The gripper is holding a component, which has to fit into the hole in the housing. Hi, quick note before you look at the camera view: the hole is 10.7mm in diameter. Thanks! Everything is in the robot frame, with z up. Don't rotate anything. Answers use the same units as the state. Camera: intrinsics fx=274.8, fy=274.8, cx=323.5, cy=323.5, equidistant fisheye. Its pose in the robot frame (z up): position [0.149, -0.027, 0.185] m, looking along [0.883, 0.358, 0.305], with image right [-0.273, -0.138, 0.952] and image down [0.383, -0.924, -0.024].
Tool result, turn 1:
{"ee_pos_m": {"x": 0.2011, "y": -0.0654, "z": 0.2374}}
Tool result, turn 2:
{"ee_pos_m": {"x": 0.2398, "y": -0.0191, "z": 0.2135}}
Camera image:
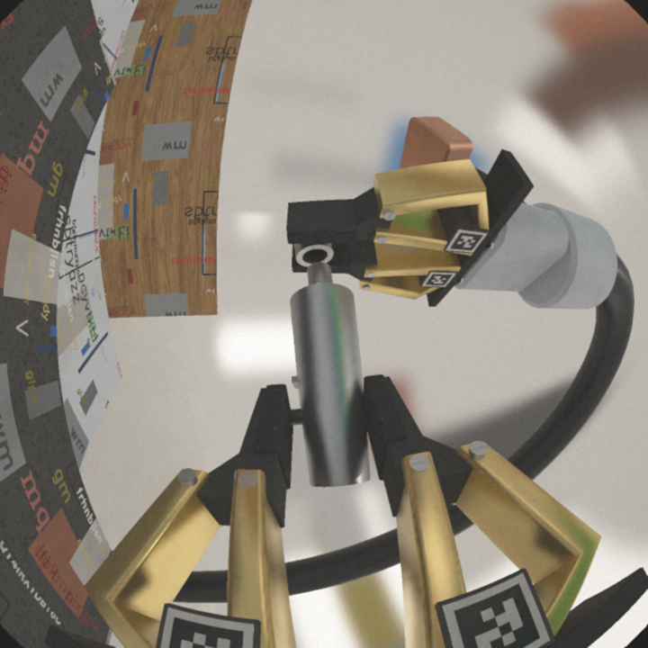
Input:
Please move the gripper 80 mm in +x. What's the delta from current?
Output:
{"x": 0.0800, "y": 0.0000, "z": 0.0000}

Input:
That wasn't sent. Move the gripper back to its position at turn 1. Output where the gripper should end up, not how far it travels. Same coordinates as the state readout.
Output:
{"x": 0.2011, "y": -0.0654, "z": 0.2374}

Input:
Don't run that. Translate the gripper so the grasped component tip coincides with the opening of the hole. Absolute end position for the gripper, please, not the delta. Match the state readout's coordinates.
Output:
{"x": 0.2420, "y": -0.0106, "z": 0.2133}
